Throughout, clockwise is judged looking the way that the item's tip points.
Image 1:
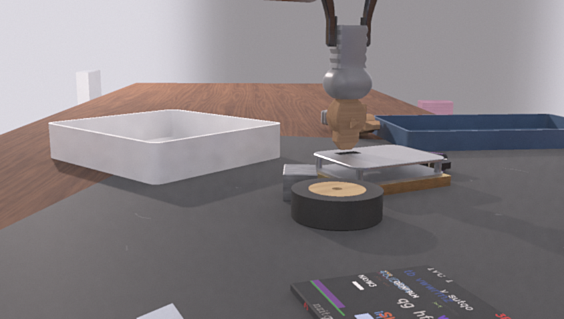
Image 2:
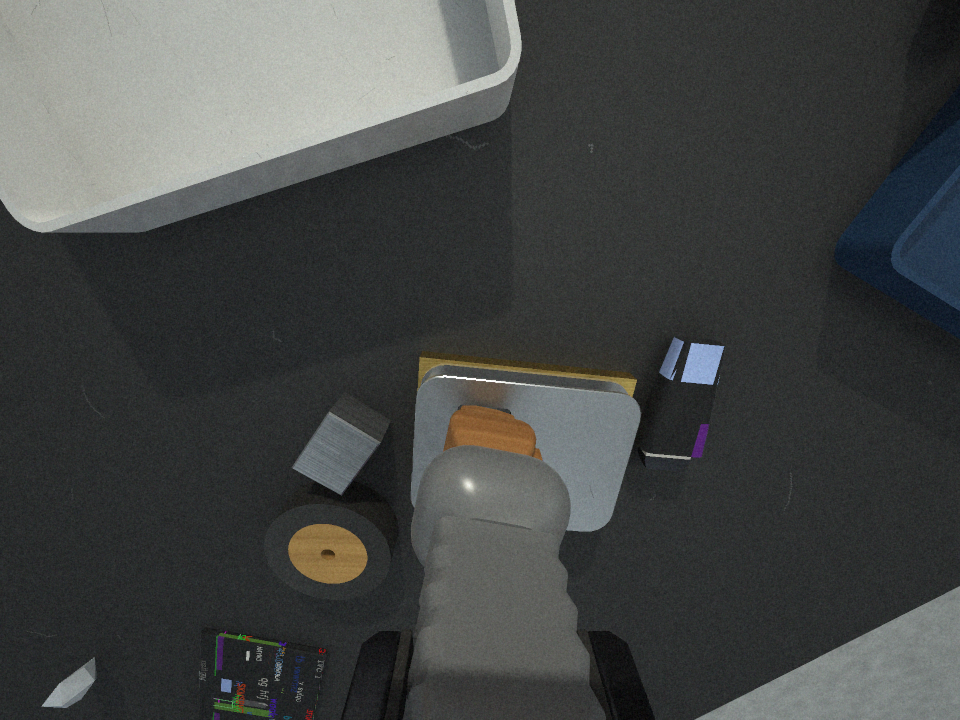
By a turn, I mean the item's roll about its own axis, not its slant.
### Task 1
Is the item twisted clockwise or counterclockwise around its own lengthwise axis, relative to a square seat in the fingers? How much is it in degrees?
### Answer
clockwise, 12°
